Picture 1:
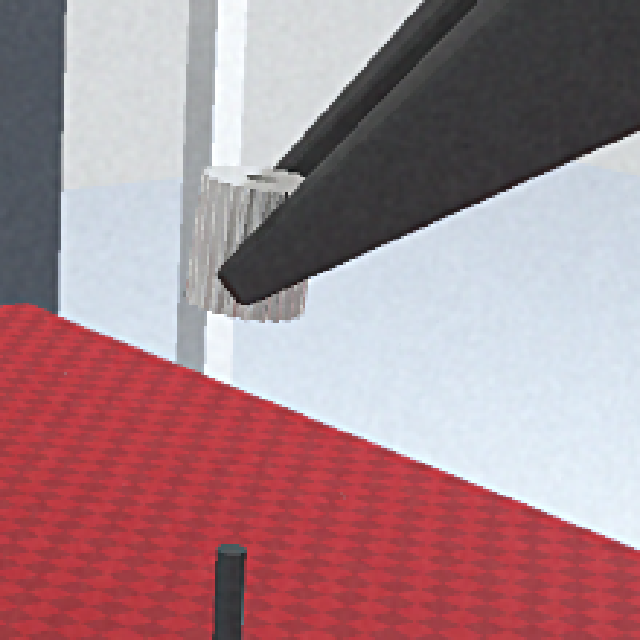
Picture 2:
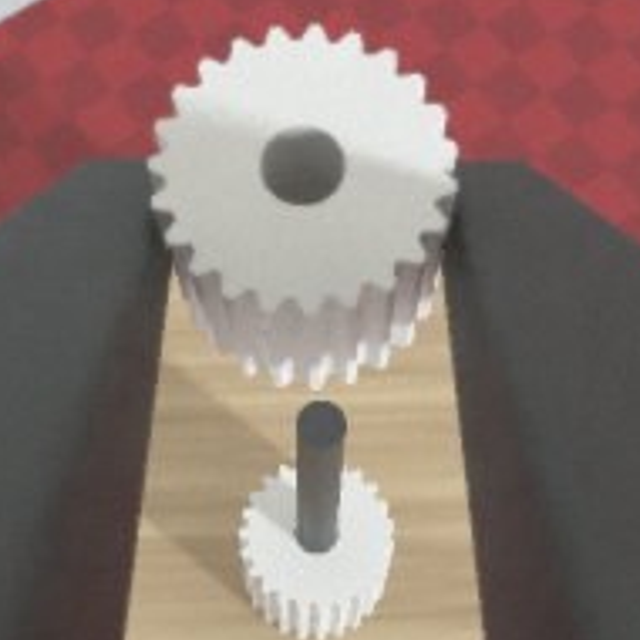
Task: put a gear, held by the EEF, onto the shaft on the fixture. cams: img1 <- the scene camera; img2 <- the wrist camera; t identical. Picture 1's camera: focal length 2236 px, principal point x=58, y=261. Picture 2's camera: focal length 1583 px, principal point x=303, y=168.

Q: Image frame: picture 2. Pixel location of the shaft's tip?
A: x=321, y=424

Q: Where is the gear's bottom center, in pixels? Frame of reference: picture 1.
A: x=244, y=304

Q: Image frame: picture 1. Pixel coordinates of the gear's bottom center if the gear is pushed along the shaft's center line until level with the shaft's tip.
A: x=233, y=552

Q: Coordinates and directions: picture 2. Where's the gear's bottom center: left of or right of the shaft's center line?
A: Left

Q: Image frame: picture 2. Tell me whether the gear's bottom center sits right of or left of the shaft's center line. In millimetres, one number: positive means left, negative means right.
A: 1.5

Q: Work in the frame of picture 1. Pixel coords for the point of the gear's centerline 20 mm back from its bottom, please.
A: x=261, y=187

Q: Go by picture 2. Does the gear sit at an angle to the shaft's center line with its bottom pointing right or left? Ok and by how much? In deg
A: Right, 1.2°

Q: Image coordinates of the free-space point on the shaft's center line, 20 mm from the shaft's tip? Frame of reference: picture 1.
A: x=236, y=436

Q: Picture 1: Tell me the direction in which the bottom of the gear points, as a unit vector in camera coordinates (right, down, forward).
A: [-0.12, 0.96, 0.25]

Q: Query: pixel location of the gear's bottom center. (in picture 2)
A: x=308, y=263

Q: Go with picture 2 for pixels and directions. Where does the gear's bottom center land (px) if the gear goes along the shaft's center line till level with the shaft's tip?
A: x=306, y=427

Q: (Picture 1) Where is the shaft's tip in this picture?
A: x=231, y=549

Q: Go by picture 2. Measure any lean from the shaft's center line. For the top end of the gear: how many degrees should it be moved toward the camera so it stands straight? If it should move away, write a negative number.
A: -5.6°

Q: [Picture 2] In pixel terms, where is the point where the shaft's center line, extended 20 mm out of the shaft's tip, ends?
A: x=324, y=359

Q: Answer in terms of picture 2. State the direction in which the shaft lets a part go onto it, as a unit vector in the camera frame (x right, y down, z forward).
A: [0.00, 0.44, 0.90]

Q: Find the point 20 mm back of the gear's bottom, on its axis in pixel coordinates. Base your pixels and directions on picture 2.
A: x=303, y=172

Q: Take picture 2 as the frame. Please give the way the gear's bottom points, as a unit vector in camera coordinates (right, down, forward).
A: [0.02, 0.35, 0.94]

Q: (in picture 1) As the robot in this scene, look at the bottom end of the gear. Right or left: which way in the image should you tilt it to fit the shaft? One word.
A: right

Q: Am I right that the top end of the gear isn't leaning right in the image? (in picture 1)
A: No
